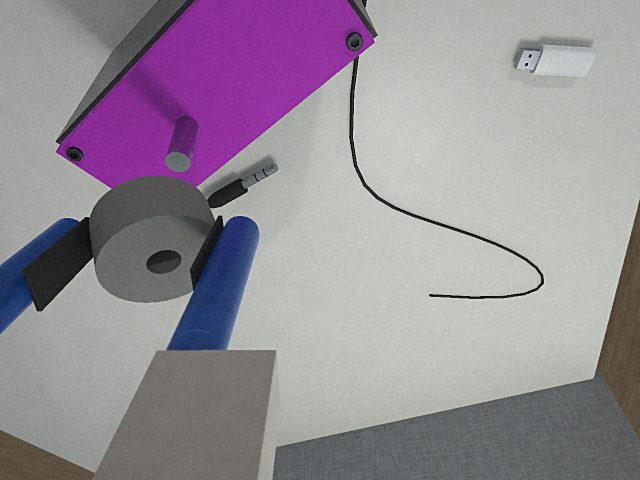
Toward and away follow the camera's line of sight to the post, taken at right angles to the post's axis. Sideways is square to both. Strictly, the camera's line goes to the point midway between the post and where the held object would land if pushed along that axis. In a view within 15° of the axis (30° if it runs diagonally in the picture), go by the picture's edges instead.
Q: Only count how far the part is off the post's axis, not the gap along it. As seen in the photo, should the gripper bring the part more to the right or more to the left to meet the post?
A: It should bring it more to the right.

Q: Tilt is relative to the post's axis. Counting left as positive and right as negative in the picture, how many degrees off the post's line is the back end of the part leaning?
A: -19°

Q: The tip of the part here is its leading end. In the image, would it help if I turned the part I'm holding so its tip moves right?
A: Yes

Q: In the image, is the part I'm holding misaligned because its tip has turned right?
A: No
